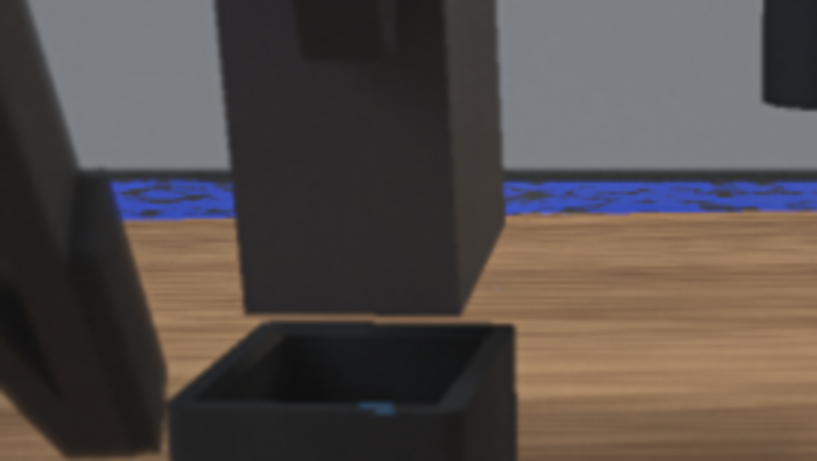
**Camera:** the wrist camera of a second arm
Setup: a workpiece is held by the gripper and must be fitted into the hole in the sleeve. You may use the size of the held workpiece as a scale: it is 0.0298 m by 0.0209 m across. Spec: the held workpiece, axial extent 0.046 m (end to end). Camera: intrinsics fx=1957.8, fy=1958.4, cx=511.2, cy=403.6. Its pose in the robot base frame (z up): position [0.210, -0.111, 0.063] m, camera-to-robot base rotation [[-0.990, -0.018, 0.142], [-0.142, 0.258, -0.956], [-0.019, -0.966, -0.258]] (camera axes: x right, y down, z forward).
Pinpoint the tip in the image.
[383, 267]
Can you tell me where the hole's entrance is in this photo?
[353, 361]
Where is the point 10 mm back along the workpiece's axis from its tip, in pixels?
[376, 170]
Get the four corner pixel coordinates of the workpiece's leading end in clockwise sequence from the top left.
[316, 224], [505, 224], [461, 317], [244, 315]
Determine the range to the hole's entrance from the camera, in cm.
19.5 cm
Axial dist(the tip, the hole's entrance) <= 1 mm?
No
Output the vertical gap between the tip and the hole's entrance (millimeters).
8.3
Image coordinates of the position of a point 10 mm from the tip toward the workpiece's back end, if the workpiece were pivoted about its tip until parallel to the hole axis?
[379, 168]
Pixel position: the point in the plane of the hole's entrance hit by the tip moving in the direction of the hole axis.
[385, 346]
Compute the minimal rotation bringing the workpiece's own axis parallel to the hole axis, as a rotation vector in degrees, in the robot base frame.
[7, 0, 0]
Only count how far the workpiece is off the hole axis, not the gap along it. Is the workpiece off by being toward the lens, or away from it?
Away from the lens, 5.9 mm.
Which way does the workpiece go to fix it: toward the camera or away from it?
Toward the camera, 5.9 mm.
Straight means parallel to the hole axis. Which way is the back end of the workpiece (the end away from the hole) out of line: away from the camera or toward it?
Toward it
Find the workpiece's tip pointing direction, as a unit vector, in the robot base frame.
[0.00, -0.12, -0.99]
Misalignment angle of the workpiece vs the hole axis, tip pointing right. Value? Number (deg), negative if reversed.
2
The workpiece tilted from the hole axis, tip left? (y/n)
No
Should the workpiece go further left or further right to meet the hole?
left
